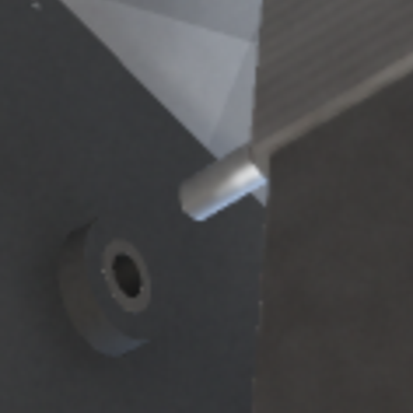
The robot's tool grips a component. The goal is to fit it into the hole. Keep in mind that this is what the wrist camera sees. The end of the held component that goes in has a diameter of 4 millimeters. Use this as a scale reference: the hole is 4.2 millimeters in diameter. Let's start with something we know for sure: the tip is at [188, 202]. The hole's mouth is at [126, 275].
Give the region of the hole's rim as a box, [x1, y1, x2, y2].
[112, 253, 141, 297]

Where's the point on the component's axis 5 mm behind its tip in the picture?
[228, 179]

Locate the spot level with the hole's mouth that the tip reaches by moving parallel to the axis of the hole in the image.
[120, 242]

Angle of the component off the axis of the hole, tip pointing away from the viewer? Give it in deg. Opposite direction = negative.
3
